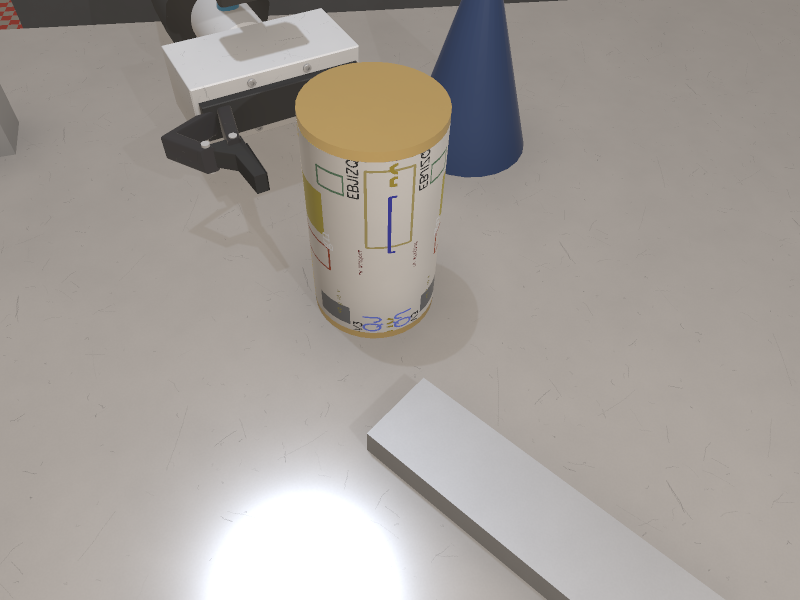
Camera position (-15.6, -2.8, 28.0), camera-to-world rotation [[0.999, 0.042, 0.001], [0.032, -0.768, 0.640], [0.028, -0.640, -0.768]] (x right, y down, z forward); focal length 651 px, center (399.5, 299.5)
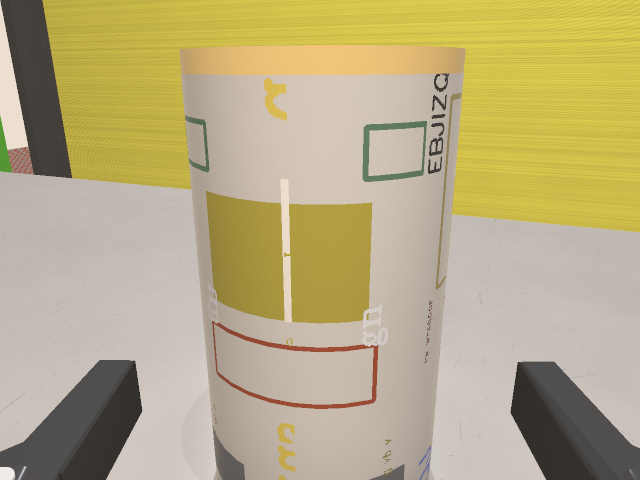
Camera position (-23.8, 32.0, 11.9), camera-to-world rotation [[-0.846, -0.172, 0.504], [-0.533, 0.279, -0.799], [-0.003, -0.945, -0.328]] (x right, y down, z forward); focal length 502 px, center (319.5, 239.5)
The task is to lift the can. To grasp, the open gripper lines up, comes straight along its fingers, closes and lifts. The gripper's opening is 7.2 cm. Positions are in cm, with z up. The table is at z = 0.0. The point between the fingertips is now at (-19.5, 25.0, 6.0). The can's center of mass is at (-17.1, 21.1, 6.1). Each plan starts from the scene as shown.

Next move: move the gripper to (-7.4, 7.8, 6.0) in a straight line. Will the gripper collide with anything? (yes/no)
yes

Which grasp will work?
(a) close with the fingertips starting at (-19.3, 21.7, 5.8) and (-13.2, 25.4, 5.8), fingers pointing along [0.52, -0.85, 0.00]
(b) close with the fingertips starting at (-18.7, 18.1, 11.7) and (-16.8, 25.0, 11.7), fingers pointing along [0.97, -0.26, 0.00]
(b)

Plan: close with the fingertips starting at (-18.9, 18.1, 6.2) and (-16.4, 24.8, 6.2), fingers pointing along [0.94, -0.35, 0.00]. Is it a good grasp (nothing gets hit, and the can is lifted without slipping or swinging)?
Yes.

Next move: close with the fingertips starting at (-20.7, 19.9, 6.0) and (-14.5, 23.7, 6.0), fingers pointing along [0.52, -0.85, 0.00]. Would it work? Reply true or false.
true

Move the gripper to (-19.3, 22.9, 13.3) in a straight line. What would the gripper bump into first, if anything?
Nothing
